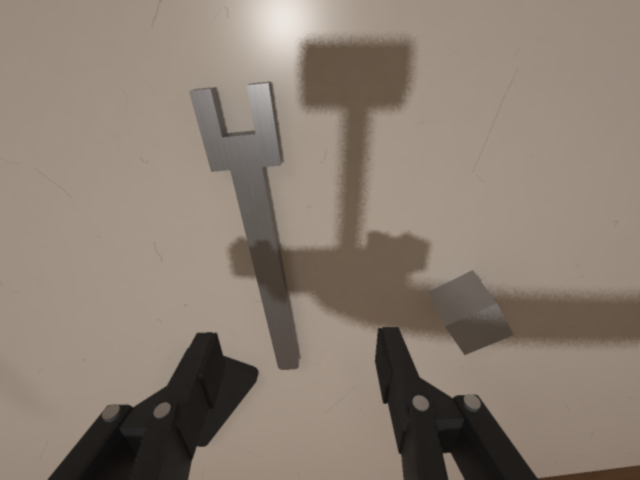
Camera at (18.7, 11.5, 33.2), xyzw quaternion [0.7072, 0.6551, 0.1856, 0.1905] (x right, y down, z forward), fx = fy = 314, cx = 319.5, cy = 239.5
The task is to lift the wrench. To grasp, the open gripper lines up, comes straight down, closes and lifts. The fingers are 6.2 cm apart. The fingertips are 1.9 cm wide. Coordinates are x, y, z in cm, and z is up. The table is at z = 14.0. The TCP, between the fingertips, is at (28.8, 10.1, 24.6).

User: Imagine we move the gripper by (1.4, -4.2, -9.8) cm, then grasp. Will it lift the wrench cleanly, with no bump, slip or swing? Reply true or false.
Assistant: true

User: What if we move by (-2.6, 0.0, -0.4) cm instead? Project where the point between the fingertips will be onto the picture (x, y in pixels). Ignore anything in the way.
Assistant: (292, 291)

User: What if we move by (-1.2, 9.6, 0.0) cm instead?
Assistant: (549, 309)

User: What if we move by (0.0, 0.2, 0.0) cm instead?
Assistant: (303, 346)

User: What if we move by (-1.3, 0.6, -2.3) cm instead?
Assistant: (311, 283)

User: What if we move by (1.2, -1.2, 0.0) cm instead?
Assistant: (273, 367)

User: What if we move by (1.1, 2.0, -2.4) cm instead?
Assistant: (345, 319)

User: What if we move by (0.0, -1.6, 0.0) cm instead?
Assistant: (260, 349)
